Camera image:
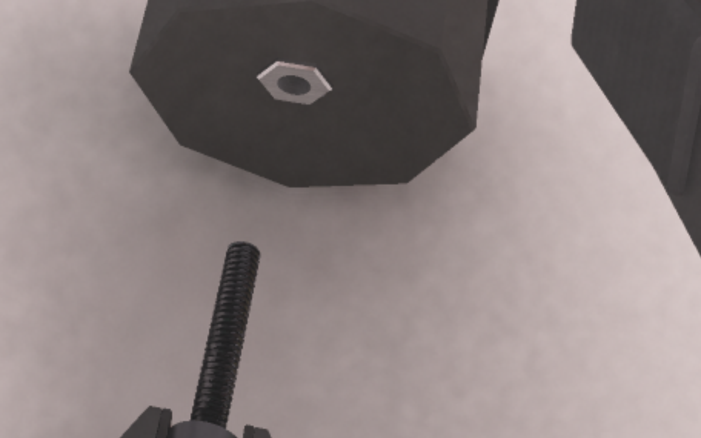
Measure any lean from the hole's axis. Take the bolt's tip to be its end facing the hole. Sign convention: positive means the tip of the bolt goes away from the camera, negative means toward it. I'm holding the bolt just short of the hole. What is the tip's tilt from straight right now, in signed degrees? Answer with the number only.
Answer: 8
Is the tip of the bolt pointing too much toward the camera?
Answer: No
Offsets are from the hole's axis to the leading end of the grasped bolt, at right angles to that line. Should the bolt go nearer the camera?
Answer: No
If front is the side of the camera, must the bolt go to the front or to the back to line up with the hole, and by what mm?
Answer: To the back, 6.3 mm.
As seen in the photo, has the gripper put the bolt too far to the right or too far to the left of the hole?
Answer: It has put it too far to the left.
